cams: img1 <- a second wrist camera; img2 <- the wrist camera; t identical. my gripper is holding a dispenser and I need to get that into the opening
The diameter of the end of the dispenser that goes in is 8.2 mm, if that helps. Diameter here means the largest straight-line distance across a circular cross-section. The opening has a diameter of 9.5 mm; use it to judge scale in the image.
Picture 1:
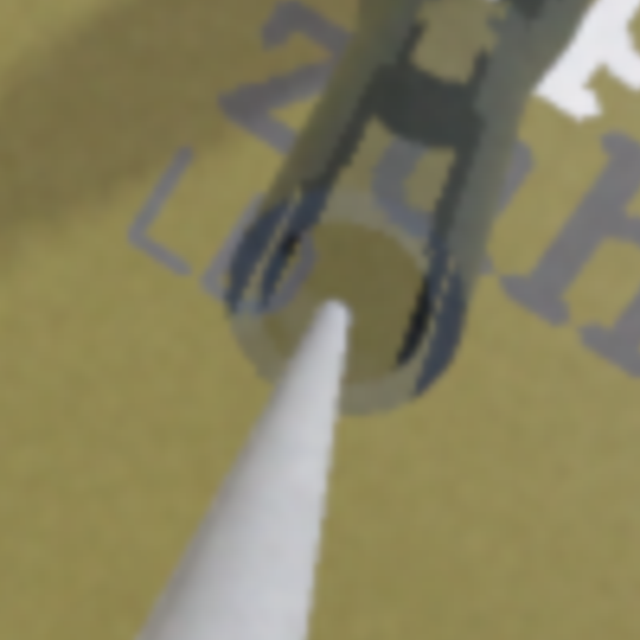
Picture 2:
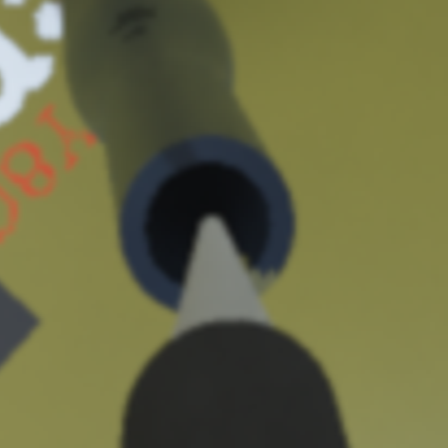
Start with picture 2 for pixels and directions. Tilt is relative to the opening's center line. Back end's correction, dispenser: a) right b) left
a

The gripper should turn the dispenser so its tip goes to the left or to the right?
So the tip goes to the left.
